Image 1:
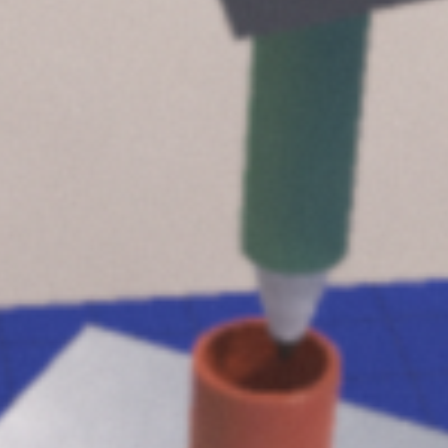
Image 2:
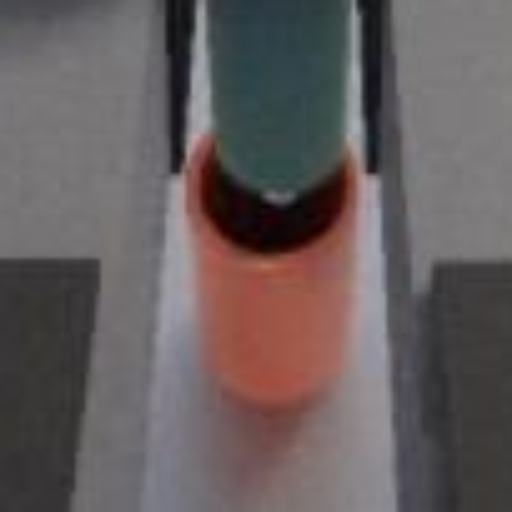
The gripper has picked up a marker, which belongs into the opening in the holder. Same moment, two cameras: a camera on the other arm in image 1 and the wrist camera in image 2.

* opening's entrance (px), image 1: (266, 357)
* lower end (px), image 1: (284, 358)
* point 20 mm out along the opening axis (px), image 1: (277, 209)
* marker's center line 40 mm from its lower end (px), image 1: (309, 47)
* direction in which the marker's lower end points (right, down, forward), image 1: [-0.01, 0.77, 0.64]
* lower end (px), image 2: (280, 201)
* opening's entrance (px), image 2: (272, 183)
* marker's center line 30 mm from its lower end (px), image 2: (279, 59)
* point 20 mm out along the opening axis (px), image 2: (270, 92)
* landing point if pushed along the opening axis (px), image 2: (280, 201)
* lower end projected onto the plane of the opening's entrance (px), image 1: (284, 359)
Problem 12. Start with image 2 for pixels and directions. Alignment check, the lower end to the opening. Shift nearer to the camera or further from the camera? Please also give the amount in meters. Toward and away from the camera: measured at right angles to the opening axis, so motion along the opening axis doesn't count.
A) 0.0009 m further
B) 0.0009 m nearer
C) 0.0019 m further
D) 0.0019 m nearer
C
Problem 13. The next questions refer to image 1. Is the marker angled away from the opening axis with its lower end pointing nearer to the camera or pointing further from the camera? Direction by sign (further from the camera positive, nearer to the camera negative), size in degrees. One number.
0.0
